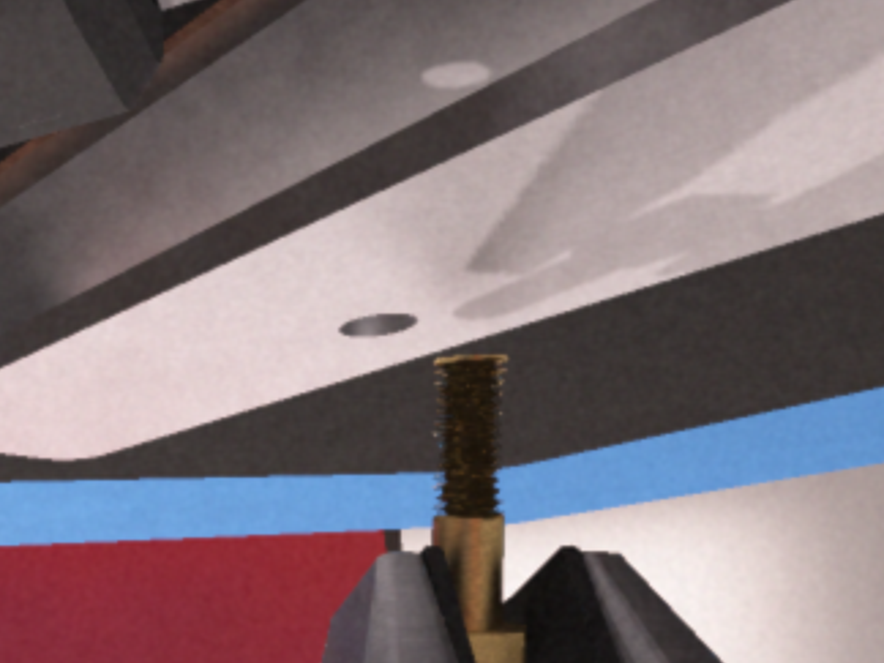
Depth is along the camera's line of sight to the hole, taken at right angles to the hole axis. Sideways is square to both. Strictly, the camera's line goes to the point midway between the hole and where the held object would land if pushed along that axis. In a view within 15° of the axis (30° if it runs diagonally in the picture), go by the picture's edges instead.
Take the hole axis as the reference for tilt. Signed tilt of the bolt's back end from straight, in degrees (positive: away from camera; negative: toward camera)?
+12°
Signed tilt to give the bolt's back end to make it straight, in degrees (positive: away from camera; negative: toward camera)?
-12°
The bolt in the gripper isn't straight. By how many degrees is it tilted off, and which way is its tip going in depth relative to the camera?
12°, tip toward the camera
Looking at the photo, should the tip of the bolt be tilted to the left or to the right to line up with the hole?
To the left.
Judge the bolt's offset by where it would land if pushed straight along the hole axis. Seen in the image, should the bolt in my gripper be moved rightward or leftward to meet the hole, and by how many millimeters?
Leftward, 7 mm
